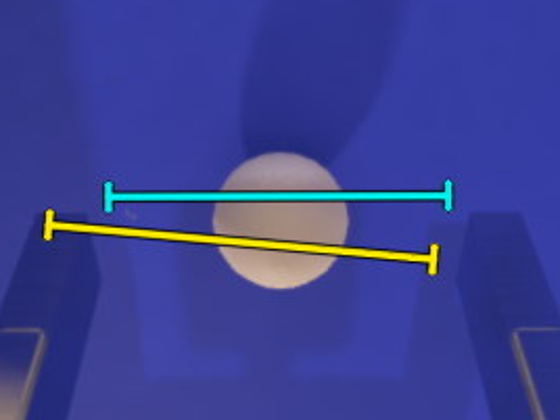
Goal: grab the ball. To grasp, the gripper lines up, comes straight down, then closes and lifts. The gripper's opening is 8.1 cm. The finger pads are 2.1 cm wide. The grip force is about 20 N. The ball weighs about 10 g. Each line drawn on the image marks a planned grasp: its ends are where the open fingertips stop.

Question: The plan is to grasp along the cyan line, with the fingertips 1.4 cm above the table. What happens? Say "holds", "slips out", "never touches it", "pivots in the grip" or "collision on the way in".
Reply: holds
